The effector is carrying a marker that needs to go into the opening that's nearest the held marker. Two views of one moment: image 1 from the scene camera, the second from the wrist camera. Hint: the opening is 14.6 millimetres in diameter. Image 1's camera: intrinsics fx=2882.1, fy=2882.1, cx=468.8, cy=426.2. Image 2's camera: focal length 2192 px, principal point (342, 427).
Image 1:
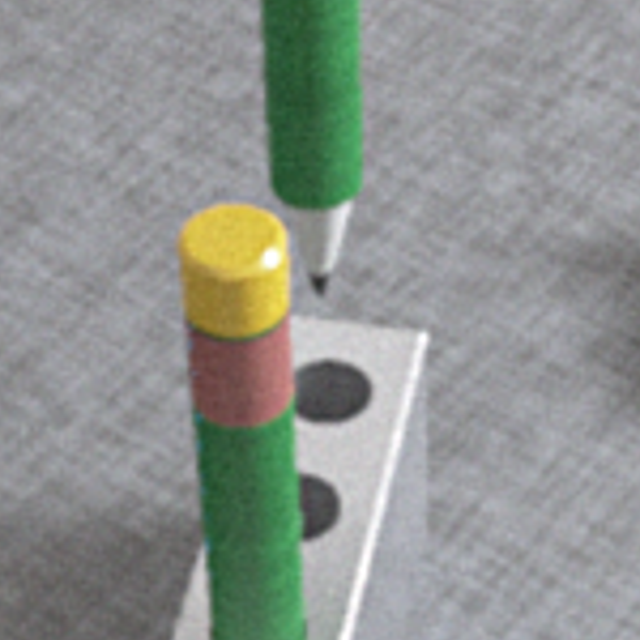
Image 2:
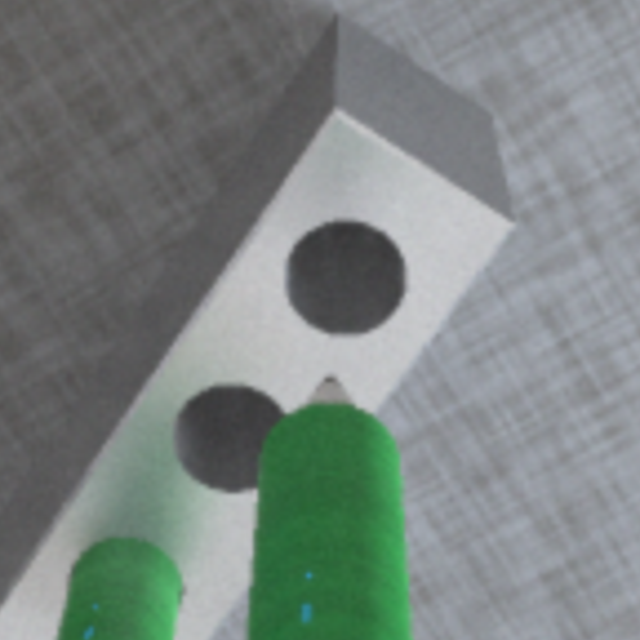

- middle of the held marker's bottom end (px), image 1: (320, 293)
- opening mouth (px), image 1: (327, 391)
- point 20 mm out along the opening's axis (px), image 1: (324, 301)
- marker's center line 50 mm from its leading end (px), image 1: (310, 31)
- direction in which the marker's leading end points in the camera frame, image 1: [-0.01, 0.69, 0.72]
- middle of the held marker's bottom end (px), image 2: (330, 381)
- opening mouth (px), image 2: (345, 278)
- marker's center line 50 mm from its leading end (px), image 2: (329, 592)
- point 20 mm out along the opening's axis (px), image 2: (345, 340)
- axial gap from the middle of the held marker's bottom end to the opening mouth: 25.0 mm
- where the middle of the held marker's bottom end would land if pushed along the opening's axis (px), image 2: (332, 301)
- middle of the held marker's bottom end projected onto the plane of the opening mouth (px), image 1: (324, 406)
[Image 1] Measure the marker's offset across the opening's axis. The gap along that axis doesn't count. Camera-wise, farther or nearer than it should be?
Nearer
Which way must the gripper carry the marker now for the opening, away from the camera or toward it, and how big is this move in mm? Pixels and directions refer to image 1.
Away from the camera, 3.2 mm.
